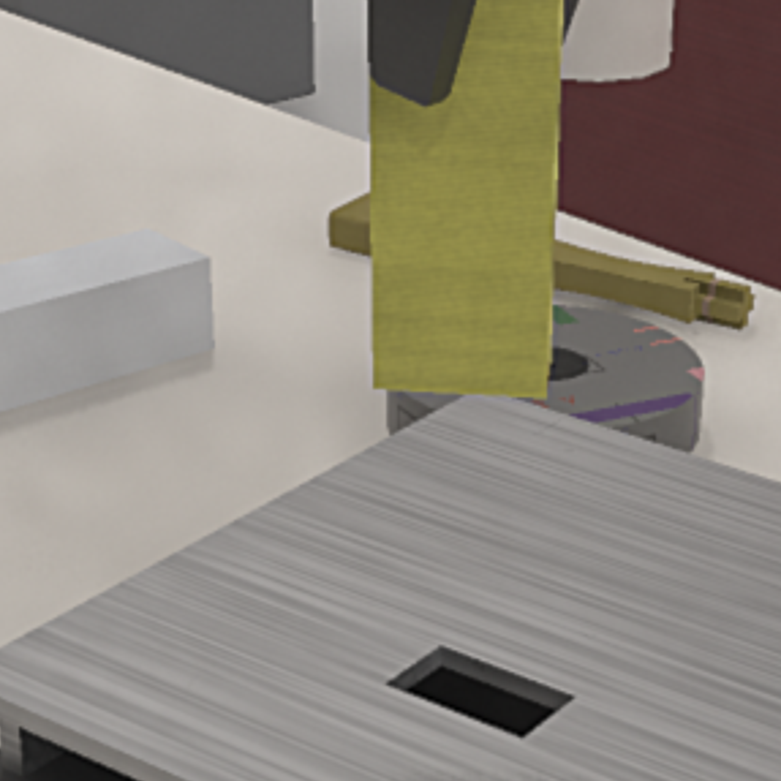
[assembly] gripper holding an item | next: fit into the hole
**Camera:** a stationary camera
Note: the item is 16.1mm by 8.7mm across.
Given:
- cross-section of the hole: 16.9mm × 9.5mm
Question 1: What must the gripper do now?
Tilt the item's top 2° away from the camera, pivoting on its bottom. Roll it 31° clockwise, as seen from its top. Shift the item 2.1 mm right and 4.1 mm toward the camera. Then guide it straight in.
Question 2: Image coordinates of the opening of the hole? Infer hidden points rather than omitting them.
[480, 690]
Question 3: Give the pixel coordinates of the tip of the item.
[463, 373]
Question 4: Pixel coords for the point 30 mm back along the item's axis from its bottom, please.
[467, 63]
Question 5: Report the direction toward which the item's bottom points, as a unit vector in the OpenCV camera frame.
[-0.07, 0.86, 0.50]
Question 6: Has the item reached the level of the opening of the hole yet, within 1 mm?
No
